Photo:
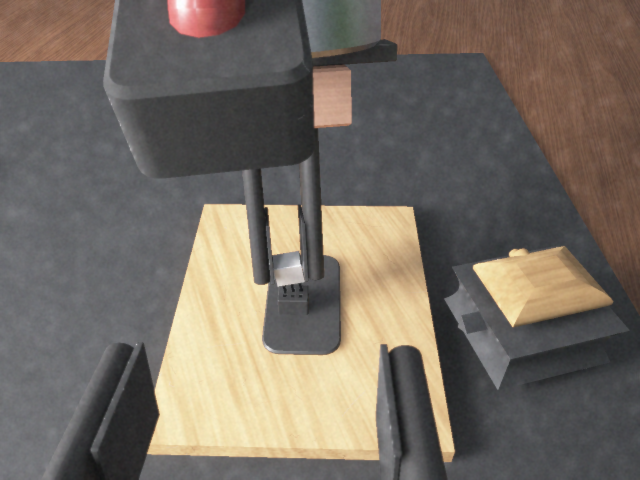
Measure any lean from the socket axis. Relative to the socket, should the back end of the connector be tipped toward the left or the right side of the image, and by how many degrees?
Toward the right side, 6 degrees
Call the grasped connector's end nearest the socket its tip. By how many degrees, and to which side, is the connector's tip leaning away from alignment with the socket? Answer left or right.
6 degrees, right
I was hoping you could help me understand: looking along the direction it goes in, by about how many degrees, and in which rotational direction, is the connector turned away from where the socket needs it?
8° counterclockwise
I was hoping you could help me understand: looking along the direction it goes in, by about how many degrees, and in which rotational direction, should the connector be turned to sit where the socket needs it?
8° clockwise
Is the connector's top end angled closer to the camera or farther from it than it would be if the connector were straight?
It's angled closer to the camera.
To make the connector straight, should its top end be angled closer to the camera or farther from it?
It should be angled farther from the camera.
